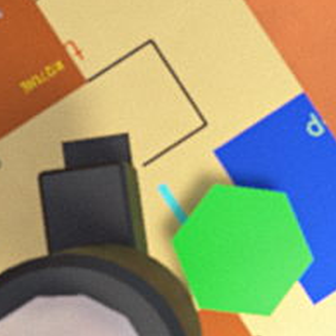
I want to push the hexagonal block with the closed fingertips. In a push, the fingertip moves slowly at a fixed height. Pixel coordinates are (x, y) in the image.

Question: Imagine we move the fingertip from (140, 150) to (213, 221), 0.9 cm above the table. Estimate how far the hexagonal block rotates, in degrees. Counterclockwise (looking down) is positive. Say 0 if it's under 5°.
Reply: 0
